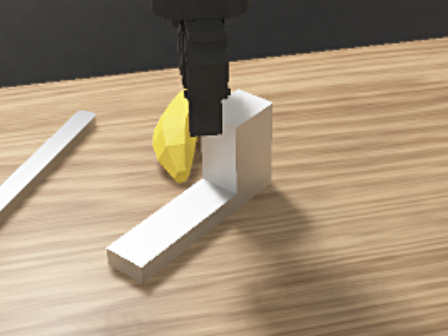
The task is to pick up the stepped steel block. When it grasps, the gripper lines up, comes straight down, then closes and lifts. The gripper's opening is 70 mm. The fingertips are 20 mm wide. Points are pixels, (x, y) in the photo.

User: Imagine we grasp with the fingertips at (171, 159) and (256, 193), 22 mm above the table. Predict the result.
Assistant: It's held firmly, and lifts cleanly.
